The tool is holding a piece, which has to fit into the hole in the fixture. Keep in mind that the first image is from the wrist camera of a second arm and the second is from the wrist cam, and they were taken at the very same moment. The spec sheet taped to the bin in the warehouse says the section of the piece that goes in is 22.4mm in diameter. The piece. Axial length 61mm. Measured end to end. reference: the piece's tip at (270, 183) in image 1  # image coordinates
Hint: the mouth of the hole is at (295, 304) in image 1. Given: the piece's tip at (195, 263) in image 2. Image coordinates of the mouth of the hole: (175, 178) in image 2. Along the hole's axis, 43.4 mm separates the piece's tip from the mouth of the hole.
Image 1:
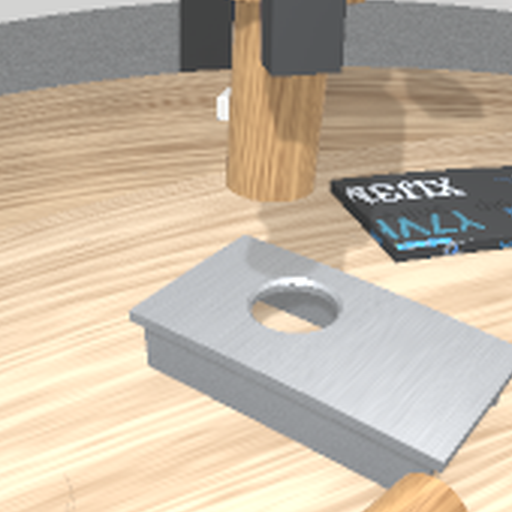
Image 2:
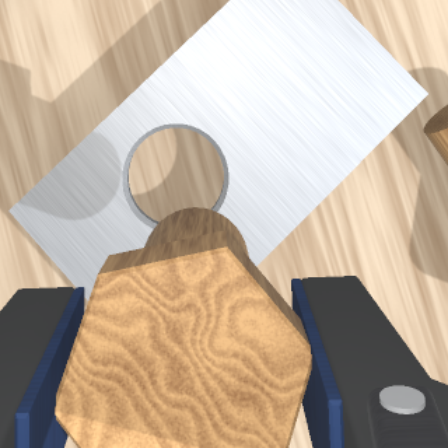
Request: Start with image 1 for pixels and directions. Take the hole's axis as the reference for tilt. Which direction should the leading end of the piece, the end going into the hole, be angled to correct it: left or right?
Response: right

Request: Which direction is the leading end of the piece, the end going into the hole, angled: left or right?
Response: left

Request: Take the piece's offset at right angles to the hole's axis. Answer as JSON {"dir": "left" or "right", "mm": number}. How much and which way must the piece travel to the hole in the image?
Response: {"dir": "right", "mm": 8.0}

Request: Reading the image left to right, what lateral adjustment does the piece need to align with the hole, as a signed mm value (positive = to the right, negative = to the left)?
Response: +8.0 mm

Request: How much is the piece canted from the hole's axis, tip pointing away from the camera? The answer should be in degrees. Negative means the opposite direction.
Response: -1

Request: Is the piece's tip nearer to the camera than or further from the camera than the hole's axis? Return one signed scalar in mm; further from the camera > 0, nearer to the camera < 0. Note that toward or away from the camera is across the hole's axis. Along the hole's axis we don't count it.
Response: -8.0

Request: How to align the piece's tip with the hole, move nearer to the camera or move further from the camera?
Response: Further
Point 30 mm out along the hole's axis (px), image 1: (299, 215)
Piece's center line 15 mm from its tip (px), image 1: (274, 129)
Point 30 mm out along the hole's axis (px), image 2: (169, 202)
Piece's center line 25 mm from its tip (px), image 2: (192, 299)
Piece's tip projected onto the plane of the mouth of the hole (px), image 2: (198, 215)
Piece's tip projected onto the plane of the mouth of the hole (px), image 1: (266, 319)
